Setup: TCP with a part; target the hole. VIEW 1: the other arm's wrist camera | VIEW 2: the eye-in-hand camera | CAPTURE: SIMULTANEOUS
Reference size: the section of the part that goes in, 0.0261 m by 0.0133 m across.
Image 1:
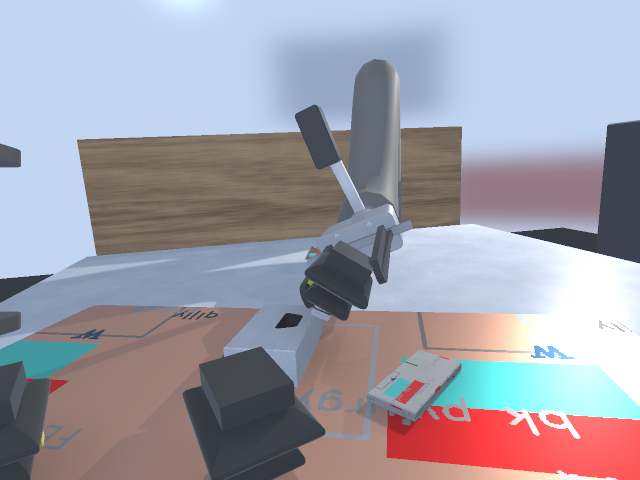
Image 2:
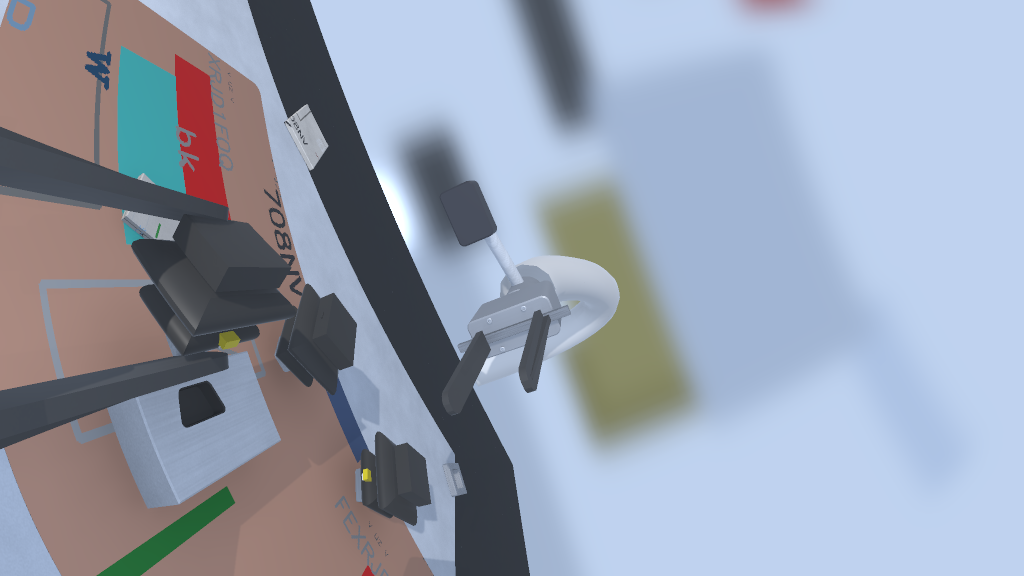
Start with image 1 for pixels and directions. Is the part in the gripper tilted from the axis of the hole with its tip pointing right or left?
left
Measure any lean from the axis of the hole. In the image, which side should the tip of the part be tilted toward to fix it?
Right
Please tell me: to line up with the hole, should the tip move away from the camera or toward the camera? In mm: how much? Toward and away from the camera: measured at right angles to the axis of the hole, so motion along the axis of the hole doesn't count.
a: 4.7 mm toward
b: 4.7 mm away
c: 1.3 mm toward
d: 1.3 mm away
b
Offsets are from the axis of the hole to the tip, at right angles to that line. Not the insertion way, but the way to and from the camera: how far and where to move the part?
4.7 mm farther from the camera
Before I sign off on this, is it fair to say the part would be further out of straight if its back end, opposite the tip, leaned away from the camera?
No
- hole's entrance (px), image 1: (290, 320)
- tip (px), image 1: (321, 312)
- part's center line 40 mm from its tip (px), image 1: (349, 264)
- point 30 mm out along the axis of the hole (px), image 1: (287, 280)
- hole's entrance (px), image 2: (200, 402)
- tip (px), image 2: (188, 342)
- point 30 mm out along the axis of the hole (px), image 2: (249, 383)
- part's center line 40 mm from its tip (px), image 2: (229, 259)
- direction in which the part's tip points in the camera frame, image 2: [-0.63, 0.78, 0.07]
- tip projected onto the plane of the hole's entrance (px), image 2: (179, 347)
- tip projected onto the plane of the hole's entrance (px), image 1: (322, 320)
